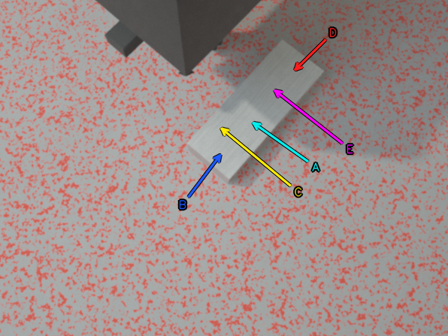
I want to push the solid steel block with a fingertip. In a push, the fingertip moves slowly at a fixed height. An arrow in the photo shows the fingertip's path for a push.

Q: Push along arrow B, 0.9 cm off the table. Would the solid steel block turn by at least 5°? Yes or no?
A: No
